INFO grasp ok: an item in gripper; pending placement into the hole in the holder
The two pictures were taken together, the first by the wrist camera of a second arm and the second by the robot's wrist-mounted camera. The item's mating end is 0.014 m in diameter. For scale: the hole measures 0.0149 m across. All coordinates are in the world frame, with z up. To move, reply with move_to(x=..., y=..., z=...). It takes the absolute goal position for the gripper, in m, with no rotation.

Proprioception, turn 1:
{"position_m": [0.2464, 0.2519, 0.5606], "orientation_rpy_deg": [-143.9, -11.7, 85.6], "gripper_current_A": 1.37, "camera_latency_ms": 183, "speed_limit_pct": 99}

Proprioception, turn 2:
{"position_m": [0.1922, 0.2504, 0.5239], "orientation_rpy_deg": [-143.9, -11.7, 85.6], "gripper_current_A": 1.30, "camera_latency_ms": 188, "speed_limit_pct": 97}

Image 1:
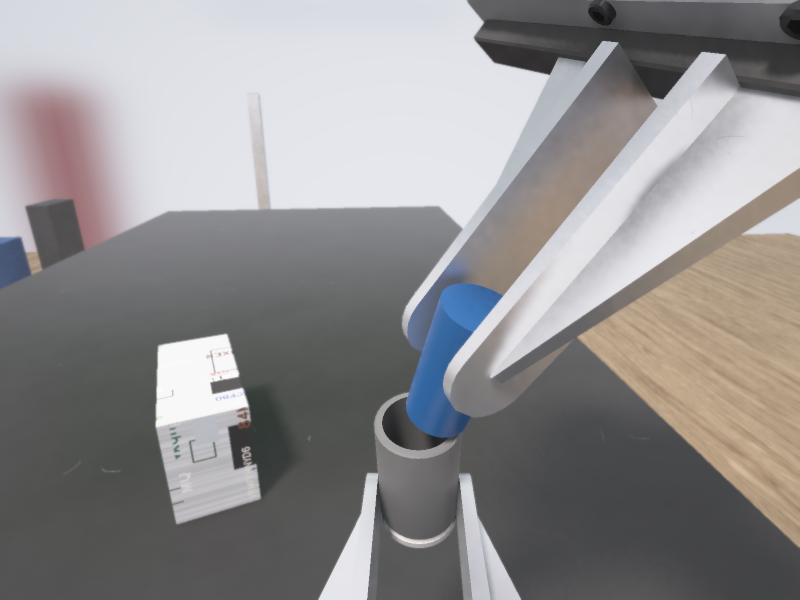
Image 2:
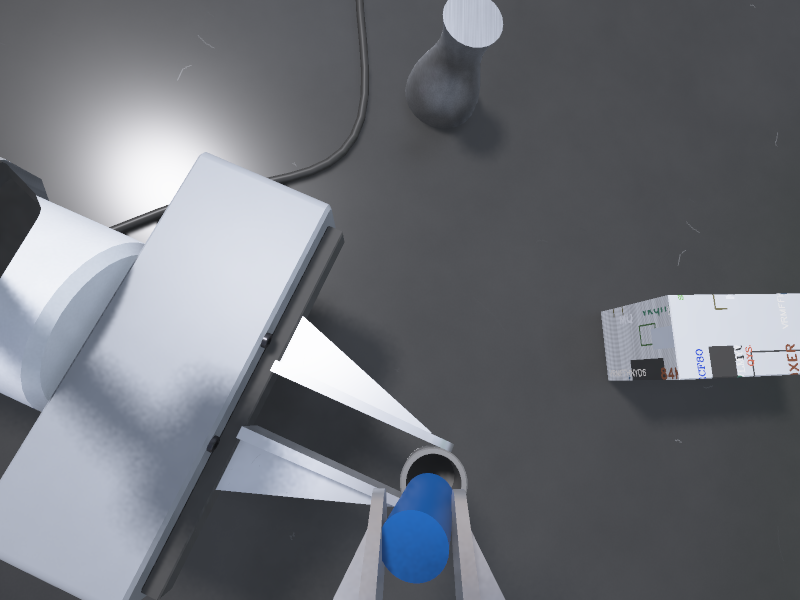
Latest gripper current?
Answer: 1.30 A

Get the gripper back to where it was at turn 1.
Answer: move_to(x=0.2464, y=0.2519, z=0.5606)
